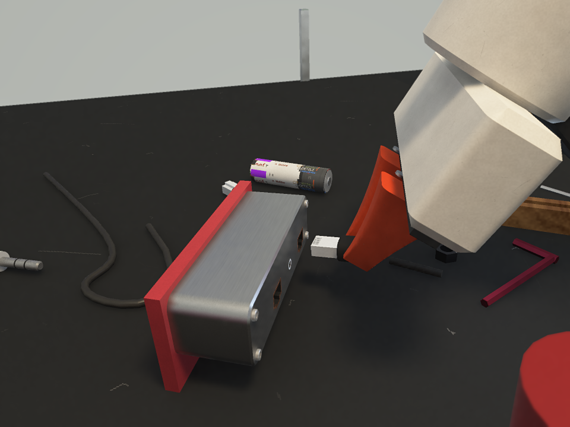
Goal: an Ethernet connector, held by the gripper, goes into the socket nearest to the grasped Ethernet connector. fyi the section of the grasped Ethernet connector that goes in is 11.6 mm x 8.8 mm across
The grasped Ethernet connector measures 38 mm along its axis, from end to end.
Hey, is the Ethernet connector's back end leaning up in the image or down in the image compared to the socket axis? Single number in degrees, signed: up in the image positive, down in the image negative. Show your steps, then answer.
Tip at (313, 245)
10 mm back along its center line: (330, 247)
If it were straight, that would be at (331, 247)
The difference has a component of 0.2 px up in the image
At about 1.78 px/mm, that's 0.2 / 1.78 = 0.1 mm
Its back end leans asin(0.1 / 10) = 1° that way, so its tip points down in the image
Answer: +1
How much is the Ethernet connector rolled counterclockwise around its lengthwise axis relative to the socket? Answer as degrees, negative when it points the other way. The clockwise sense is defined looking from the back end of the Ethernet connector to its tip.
-1
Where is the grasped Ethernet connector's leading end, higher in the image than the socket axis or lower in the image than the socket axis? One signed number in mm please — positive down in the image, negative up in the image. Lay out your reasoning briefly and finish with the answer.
Tip at (313, 245), socket at (300, 239)
Gap along the axis ≈ 8.9 mm
Pushed straight in, it lands at (298, 244)
Its miss has a component of 4.6 px down in the image
Scale that way ≈ 1.73 px/mm
Offset = 4.6 / 1.73 = 2.7 mm
Answer: +2.7
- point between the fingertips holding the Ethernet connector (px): (355, 253)
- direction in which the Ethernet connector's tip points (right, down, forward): [-0.94, -0.06, 0.33]
